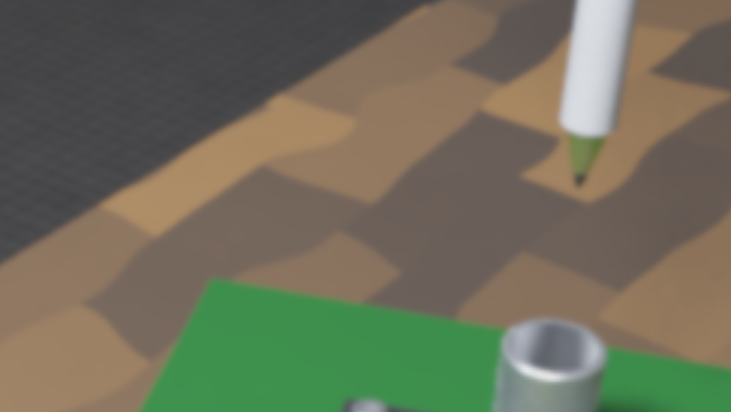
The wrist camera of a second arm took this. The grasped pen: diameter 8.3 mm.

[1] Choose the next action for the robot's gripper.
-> It's lined up and straight, so guide it straight in.

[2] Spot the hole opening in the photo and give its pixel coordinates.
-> (554, 347)

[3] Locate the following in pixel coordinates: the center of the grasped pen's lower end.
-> (578, 186)

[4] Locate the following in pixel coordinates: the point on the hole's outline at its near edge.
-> (550, 371)

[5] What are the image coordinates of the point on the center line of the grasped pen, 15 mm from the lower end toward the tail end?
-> (593, 94)

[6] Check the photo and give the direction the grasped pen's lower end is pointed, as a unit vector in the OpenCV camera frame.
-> [-0.06, 0.76, 0.65]

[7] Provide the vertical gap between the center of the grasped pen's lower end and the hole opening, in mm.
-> 28

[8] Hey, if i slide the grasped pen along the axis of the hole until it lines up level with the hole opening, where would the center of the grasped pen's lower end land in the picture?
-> (553, 343)
